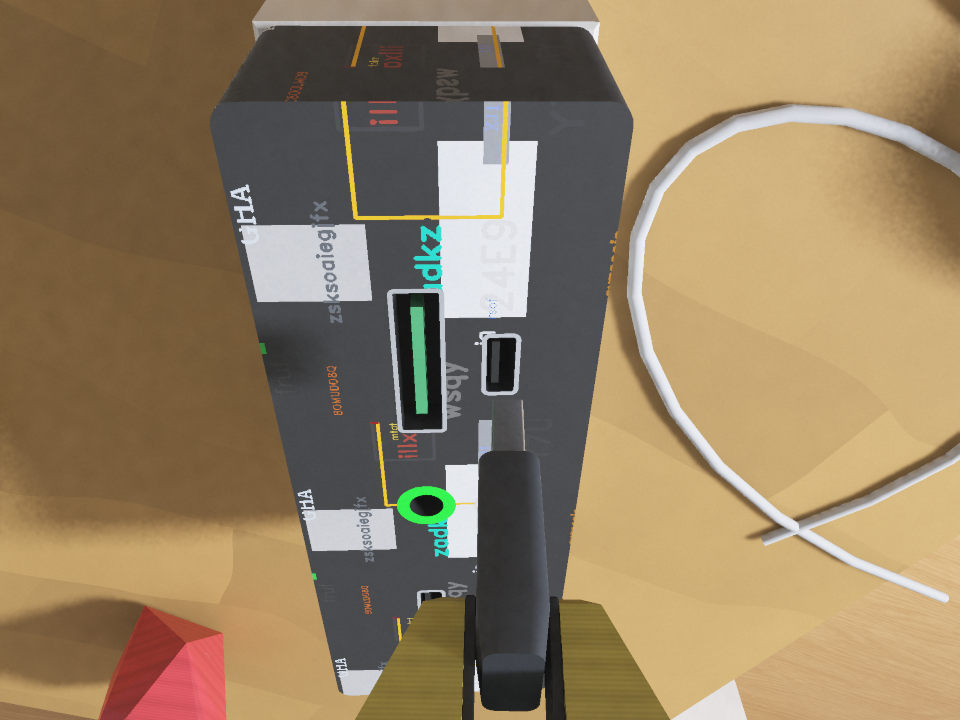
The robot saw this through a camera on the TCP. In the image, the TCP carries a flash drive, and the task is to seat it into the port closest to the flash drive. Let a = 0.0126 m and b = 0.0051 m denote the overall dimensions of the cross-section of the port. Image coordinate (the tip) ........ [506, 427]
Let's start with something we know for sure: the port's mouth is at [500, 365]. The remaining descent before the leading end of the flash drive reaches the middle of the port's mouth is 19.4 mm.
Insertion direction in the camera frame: [-0.04, -0.64, 0.77]
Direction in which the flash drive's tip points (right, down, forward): [0.01, -0.62, 0.79]
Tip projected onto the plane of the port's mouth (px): [499, 348]
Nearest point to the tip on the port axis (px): [508, 445]
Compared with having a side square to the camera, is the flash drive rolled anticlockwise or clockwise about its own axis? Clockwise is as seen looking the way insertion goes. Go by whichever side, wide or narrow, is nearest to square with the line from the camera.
Clockwise
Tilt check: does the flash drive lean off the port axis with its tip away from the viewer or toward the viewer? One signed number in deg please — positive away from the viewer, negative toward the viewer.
2.1
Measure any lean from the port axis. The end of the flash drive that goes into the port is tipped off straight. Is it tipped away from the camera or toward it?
away
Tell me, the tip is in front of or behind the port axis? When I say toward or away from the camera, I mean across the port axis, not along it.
In front
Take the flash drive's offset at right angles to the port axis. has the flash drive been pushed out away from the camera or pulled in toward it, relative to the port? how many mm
pulled in toward the camera, 4.0 mm
